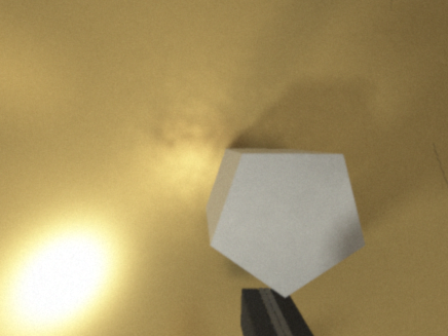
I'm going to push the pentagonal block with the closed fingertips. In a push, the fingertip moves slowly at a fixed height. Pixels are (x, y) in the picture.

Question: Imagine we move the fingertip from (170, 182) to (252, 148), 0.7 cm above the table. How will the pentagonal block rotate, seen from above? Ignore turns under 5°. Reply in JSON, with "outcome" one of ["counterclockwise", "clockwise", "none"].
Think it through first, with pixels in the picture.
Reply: In the picture, it goes mostly right.
The center of mass is at (268, 203). Projected to the push's height, it's at (260, 195).
The push's line passes above the center of mass.
Pushing right, above the center of mass, turns it clockwise.
Answer: {"outcome": "clockwise"}
